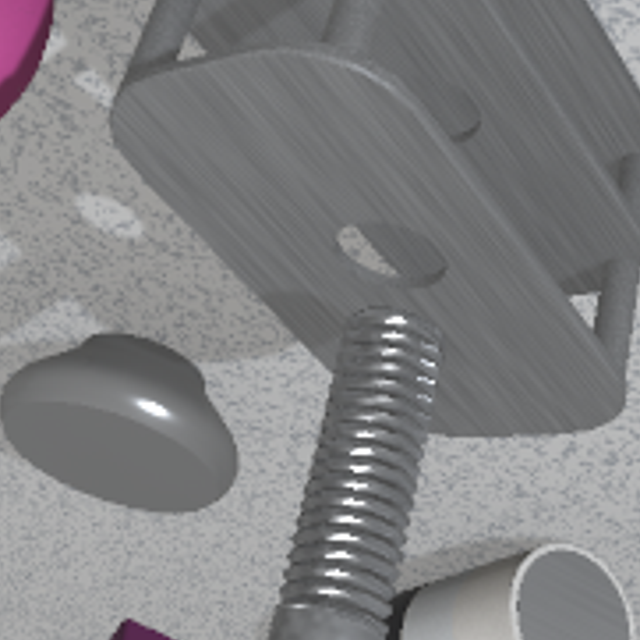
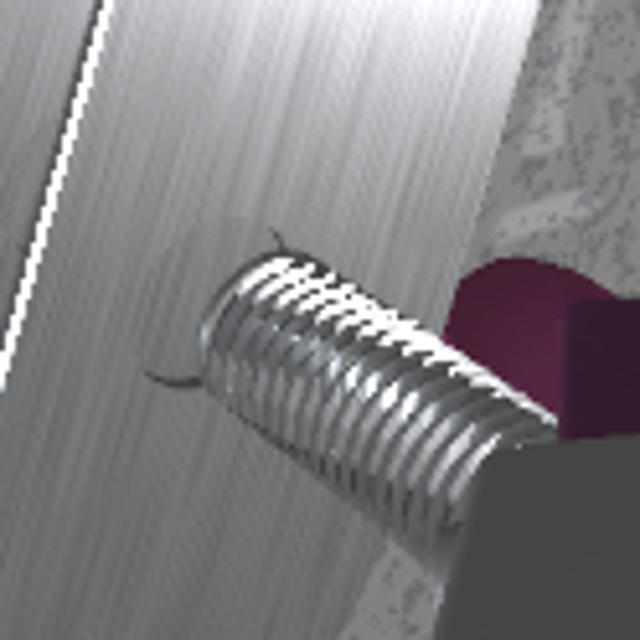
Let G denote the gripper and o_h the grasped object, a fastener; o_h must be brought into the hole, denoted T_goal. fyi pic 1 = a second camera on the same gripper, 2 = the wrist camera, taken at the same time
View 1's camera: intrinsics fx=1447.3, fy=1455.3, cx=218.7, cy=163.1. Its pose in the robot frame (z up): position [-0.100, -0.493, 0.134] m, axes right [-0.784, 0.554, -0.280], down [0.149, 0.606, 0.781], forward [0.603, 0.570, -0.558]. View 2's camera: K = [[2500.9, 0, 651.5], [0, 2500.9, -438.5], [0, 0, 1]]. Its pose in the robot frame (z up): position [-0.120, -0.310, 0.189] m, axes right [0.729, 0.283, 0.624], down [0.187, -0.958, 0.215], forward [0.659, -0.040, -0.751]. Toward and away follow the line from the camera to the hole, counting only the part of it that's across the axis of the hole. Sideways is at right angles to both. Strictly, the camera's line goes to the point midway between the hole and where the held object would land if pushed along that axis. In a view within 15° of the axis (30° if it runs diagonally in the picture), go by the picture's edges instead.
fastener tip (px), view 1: [396, 331]
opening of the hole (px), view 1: [389, 256]
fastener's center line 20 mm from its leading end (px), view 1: [359, 496]
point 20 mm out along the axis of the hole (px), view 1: [350, 406]
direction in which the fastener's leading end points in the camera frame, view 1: [0.26, -0.82, 0.52]
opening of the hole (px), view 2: [213, 303]
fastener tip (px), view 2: [264, 326]
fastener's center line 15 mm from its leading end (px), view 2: [385, 415]
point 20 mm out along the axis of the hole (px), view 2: [358, 432]
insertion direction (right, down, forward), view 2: [-0.62, -0.22, 0.75]
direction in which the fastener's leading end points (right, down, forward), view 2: [-0.65, -0.17, 0.74]
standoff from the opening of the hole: 9.0 mm
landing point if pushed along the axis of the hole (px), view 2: [202, 272]
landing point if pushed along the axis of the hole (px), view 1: [412, 266]
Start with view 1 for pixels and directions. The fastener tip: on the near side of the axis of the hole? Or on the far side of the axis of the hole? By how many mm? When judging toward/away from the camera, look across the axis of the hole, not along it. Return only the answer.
0.9 mm to the far side
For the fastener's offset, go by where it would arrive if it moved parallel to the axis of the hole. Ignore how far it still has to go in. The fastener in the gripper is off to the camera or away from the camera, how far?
Away from the camera, 0.9 mm.
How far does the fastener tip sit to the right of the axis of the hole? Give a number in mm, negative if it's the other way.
2.9
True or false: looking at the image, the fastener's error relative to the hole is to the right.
True
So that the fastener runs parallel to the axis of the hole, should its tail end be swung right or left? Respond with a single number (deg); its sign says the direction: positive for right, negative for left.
-1.1
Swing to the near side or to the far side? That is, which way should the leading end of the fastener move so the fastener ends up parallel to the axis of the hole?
far side
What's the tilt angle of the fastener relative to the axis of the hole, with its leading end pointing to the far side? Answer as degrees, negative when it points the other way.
-3.1
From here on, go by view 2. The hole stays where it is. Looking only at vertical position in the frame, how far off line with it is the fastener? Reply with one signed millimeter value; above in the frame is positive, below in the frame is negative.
+1.1 mm
